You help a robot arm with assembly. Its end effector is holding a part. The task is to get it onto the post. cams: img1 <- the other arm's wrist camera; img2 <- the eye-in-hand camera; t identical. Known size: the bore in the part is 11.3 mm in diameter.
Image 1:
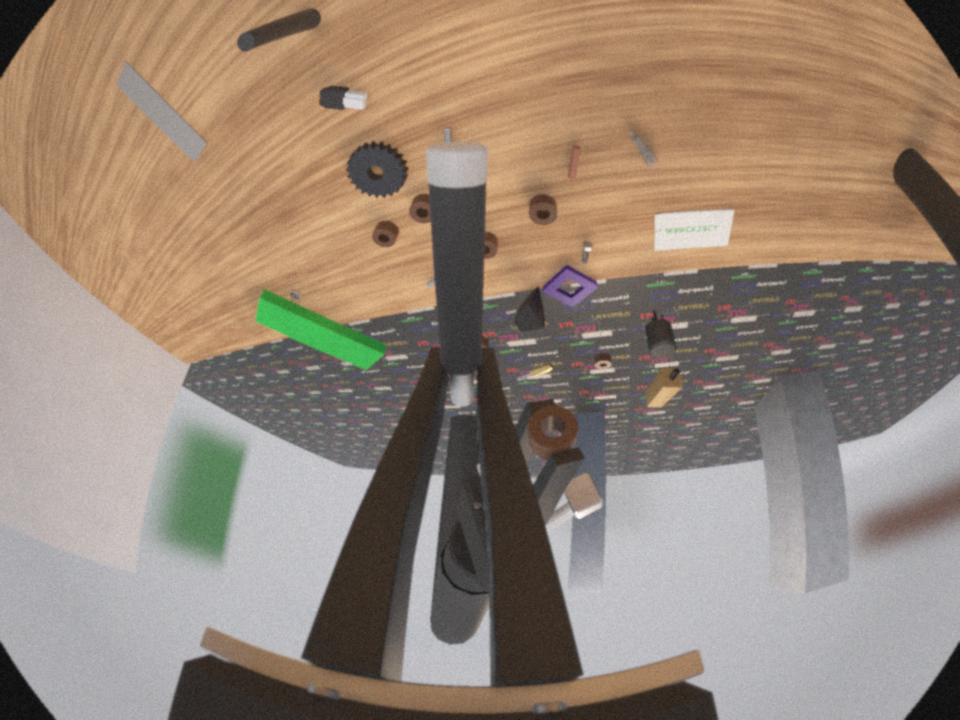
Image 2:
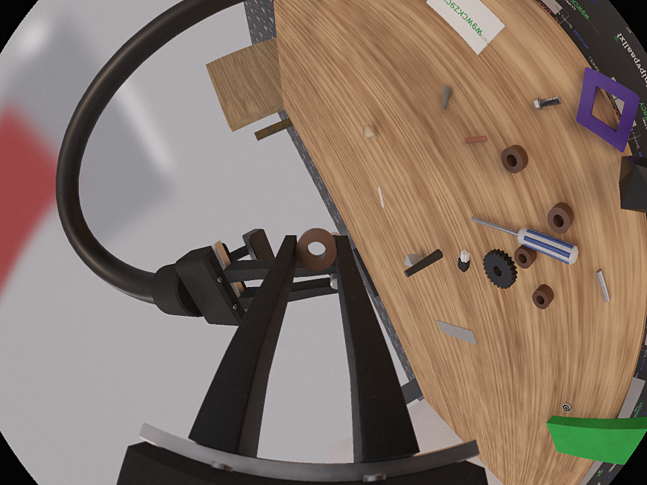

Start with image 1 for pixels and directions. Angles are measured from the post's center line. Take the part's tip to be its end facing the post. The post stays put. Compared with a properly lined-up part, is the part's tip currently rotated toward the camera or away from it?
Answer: The tip is rotated 5° toward the camera.
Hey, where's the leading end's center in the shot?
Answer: (553, 426)
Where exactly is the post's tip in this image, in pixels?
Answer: (462, 399)
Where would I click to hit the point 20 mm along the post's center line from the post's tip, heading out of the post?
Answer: (463, 426)
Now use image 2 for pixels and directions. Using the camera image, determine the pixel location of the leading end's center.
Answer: (316, 246)
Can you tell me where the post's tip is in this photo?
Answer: (336, 284)
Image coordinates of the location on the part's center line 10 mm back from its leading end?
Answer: (316, 250)
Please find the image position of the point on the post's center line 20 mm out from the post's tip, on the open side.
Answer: (337, 300)
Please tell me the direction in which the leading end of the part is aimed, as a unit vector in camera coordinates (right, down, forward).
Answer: [0.01, -0.21, 0.98]
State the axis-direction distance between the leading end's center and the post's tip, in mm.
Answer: 17.3 mm
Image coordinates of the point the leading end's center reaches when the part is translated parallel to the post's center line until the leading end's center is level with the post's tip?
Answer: (318, 236)
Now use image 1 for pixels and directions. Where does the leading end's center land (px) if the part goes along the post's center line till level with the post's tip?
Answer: (560, 403)
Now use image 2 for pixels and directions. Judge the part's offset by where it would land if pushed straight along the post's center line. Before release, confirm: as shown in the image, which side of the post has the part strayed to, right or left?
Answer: Left
